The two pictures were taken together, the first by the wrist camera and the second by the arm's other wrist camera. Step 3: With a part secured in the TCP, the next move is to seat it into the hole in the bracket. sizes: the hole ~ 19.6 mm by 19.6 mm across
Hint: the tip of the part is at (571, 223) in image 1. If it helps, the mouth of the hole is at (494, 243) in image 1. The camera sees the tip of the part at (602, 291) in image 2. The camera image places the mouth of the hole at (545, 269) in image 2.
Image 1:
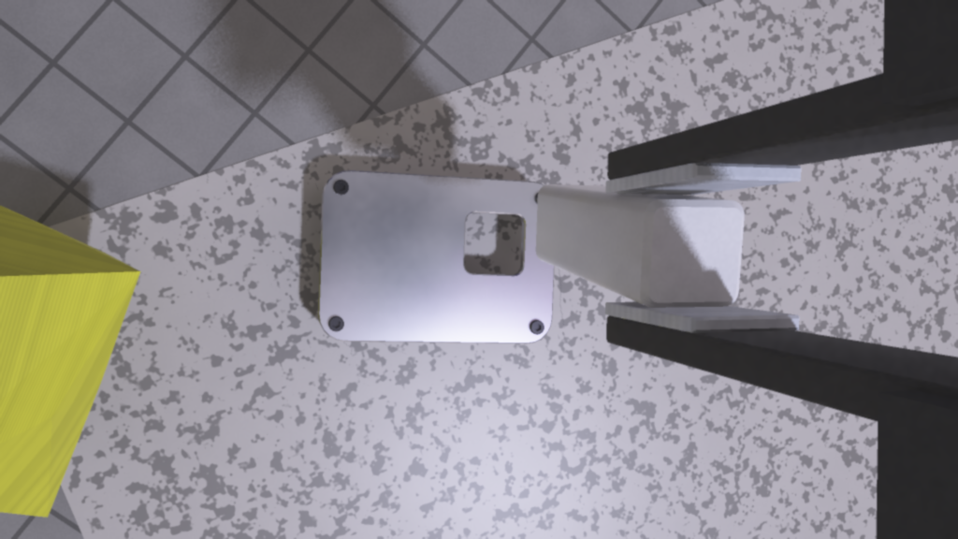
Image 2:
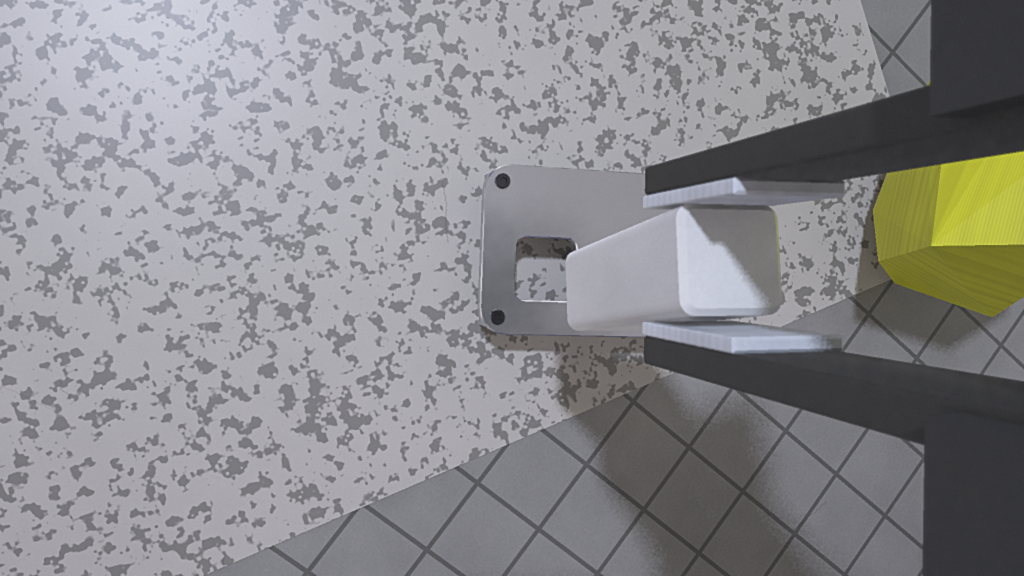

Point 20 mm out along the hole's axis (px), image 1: (511, 243)
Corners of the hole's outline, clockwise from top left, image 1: (466, 211), (525, 214), (522, 275), (463, 273)
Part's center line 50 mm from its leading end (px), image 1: (661, 246)
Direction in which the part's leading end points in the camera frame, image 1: [-0.23, -0.14, 0.96]
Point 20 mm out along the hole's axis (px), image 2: (564, 269)
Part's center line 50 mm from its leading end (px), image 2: (696, 267)
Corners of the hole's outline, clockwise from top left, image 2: (516, 236), (577, 239), (574, 301), (514, 299)
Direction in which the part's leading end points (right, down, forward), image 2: [-0.24, 0.09, 0.97]
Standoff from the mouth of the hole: 62 mm
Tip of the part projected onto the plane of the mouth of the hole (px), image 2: (535, 285)
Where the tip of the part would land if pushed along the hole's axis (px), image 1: (505, 228)

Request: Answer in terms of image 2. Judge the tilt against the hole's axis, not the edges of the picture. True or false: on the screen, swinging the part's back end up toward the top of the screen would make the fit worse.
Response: True

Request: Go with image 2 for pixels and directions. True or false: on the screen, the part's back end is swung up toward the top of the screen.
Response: True

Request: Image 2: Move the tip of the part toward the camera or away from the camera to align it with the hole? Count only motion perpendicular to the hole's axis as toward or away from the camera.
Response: Away

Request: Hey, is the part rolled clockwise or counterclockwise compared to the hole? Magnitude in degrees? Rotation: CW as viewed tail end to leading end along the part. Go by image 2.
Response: Counterclockwise, 2 degrees

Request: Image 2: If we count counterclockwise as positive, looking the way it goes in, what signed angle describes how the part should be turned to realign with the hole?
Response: -2°

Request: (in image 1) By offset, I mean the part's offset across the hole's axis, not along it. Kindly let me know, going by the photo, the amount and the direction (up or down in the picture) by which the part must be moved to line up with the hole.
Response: Down, 5 mm

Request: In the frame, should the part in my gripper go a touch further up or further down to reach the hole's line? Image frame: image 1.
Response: down

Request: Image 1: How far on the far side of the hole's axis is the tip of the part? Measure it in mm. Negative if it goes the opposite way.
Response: 4

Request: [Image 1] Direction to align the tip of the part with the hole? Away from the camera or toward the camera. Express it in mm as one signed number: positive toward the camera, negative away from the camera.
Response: 4
